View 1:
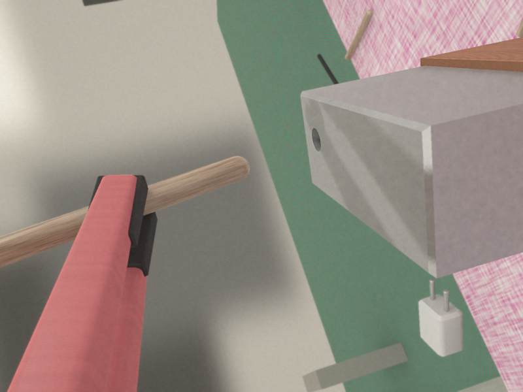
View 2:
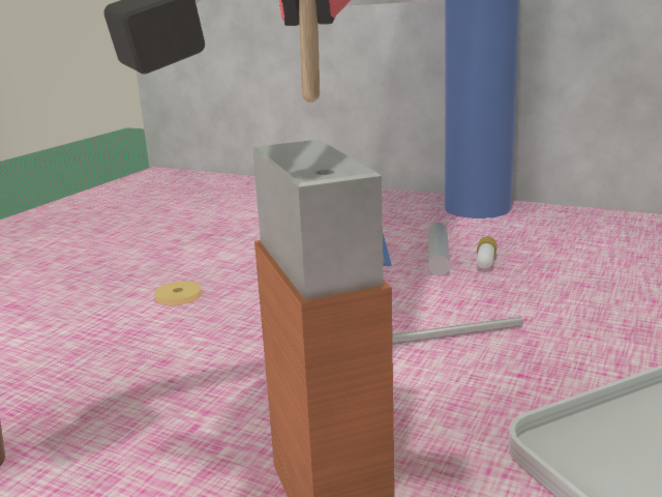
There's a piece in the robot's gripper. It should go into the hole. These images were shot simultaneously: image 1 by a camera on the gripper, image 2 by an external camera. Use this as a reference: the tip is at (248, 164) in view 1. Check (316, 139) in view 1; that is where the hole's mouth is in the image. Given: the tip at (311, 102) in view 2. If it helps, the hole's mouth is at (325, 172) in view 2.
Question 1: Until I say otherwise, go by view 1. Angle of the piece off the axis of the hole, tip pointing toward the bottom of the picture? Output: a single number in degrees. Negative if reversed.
-6
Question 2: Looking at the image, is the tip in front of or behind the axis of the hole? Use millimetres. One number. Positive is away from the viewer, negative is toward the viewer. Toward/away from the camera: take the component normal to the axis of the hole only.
-10.2
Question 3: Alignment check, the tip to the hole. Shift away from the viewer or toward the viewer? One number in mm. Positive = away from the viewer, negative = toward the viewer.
10.2
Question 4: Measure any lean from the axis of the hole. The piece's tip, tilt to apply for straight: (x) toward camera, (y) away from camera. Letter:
x
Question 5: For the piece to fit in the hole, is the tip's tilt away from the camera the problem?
Yes
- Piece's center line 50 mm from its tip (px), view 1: (46, 235)
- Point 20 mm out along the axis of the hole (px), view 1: (248, 155)
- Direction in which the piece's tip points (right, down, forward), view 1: [0.90, -0.34, 0.28]
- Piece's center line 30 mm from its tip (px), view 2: (308, 11)
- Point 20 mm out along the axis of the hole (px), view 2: (322, 113)
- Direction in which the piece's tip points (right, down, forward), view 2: [0.03, 0.98, 0.20]
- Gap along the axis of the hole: 22.4 mm
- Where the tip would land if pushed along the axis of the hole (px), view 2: (314, 166)
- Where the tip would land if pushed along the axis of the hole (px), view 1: (330, 145)
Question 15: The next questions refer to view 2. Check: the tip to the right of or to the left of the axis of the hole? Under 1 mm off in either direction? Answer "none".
Left
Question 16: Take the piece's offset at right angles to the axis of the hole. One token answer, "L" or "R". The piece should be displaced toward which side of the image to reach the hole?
R
